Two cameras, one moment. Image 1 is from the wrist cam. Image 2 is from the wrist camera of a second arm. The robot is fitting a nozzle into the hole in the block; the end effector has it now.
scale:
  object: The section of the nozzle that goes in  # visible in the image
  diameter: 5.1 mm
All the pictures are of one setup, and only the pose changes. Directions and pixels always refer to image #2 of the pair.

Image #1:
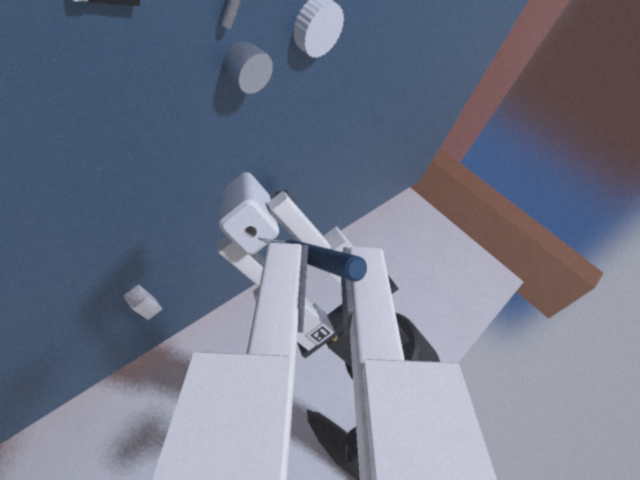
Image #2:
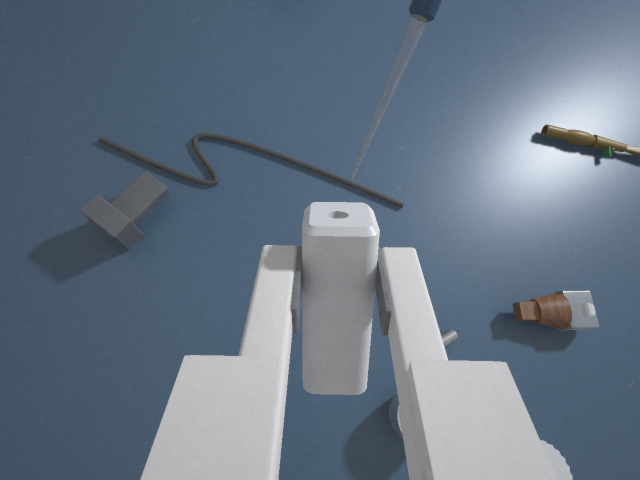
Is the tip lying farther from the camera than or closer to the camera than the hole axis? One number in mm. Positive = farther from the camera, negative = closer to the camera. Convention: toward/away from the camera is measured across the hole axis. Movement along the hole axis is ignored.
-1.3

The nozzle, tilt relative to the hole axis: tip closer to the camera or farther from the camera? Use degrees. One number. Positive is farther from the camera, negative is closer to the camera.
-6

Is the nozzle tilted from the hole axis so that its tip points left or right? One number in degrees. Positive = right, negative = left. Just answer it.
-20
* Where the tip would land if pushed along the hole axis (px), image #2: (349, 216)

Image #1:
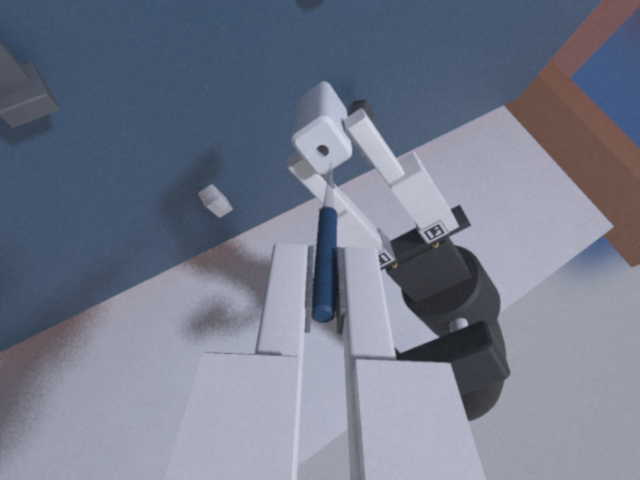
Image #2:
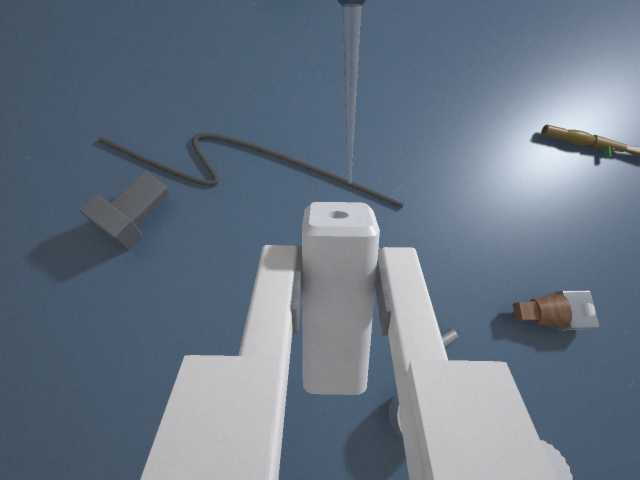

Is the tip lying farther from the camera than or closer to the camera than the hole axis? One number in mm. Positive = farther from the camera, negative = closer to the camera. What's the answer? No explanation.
-3.0

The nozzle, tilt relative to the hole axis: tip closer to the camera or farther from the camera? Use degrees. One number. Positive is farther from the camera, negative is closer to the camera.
-1

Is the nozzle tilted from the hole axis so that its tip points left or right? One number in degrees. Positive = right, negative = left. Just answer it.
2
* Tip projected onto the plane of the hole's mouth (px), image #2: (348, 218)
